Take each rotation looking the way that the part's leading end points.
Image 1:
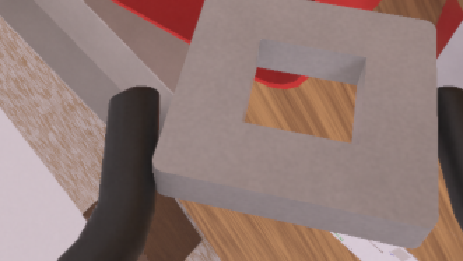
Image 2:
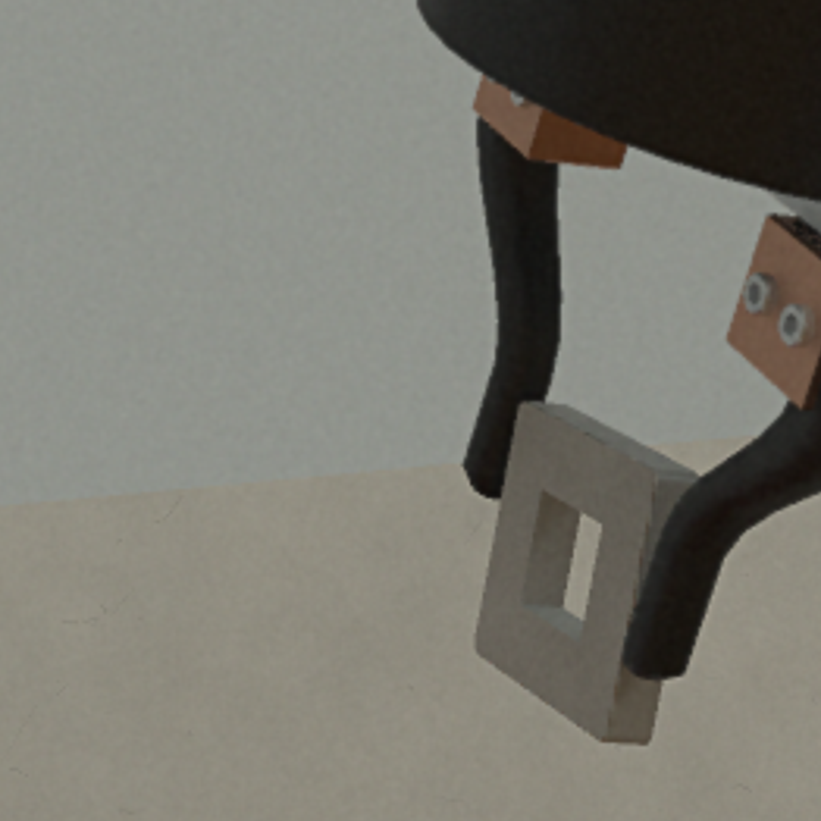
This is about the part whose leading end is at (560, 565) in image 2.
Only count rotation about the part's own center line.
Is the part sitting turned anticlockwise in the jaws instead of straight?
no
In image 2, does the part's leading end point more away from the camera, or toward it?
toward
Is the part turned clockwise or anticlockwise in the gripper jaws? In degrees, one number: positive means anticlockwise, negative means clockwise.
-13
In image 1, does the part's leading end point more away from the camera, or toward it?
away
